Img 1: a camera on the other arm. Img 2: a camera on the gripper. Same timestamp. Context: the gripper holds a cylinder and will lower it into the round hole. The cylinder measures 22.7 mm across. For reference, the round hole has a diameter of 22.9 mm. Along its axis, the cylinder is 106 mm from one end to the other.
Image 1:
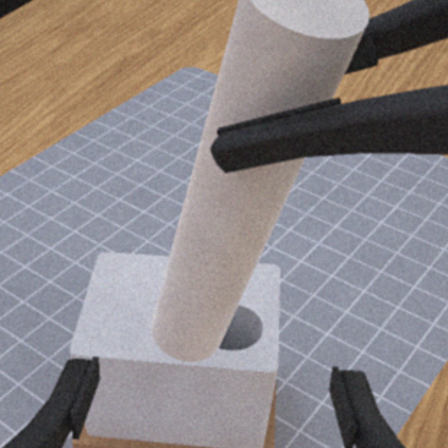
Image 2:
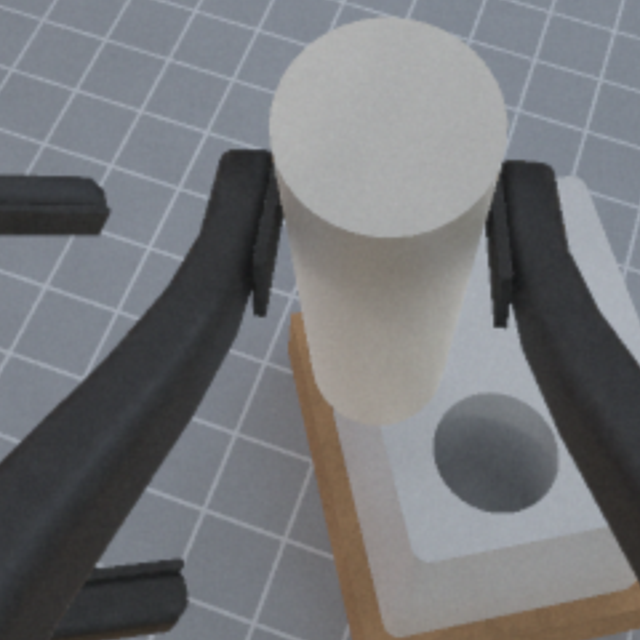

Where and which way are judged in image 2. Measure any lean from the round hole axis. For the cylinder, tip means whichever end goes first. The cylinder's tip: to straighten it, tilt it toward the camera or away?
Toward, by 14°.
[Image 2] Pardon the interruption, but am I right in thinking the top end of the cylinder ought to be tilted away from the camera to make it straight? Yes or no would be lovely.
Yes
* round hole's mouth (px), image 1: (231, 326)
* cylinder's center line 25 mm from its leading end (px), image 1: (204, 282)
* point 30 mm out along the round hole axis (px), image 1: (236, 262)
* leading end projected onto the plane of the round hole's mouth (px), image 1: (186, 366)
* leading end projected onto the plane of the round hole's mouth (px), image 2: (368, 401)
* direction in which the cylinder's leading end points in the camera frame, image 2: [0.03, 0.36, 0.93]
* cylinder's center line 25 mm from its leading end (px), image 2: (379, 324)
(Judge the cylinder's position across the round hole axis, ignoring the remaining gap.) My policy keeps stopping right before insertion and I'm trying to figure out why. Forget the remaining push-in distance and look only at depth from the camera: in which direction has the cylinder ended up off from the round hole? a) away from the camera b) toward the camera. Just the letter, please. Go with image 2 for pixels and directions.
a
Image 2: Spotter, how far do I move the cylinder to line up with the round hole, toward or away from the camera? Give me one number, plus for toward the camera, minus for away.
+1.0 mm
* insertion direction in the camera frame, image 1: [0.00, 0.64, 0.77]
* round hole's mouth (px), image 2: (496, 451)
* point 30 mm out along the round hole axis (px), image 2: (527, 381)
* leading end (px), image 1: (186, 330)
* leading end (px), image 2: (377, 359)
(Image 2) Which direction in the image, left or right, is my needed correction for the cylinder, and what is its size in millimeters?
Right, 24.5 mm
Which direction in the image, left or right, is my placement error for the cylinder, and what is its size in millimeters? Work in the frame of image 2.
Left, 24.5 mm
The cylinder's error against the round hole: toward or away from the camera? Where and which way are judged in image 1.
Toward
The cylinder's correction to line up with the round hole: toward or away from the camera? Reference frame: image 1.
Away
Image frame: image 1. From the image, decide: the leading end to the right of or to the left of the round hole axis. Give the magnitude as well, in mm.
14.7 mm left
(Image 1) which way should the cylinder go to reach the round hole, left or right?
right
